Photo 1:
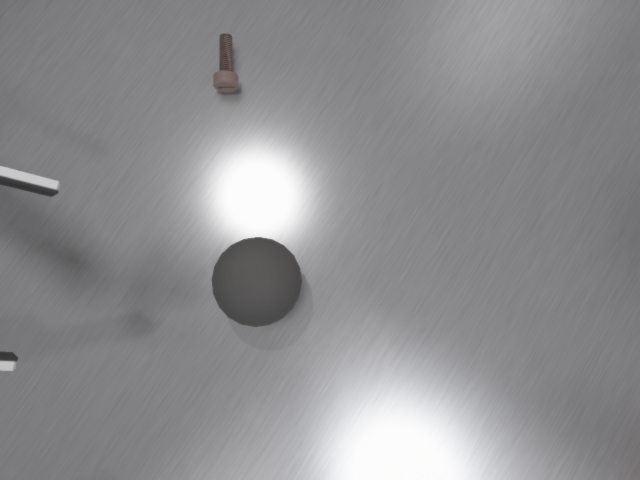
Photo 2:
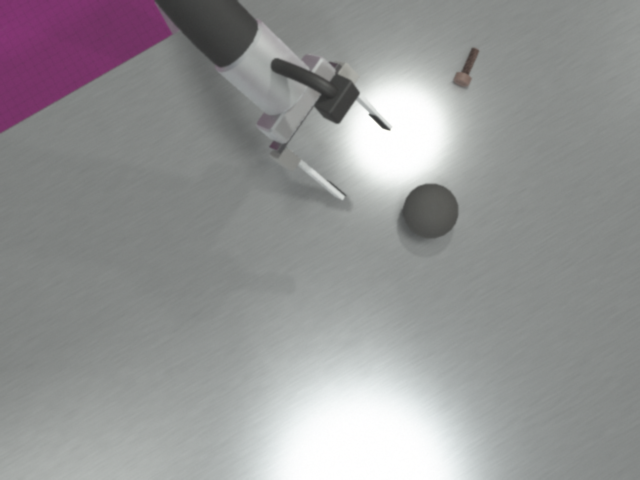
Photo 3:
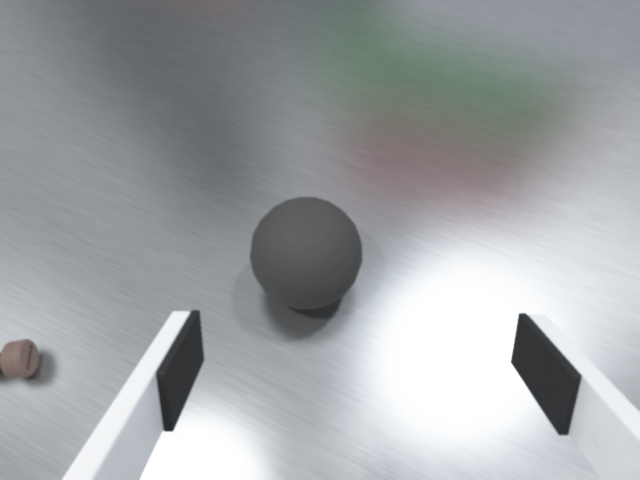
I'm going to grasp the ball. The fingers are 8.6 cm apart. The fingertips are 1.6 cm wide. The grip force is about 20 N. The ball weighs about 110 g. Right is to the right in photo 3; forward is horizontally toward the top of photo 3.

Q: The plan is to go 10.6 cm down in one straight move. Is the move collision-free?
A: Yes.
